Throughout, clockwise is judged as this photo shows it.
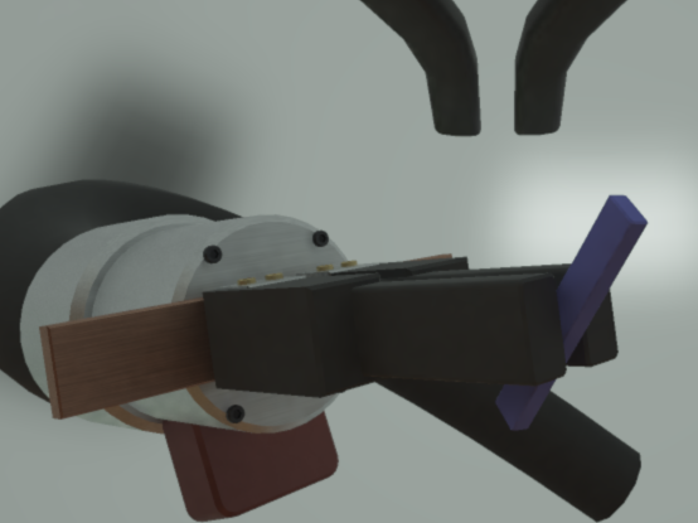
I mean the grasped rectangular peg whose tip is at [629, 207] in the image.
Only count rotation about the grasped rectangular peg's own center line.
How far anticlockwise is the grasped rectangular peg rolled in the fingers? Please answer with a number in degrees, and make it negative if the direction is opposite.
-12
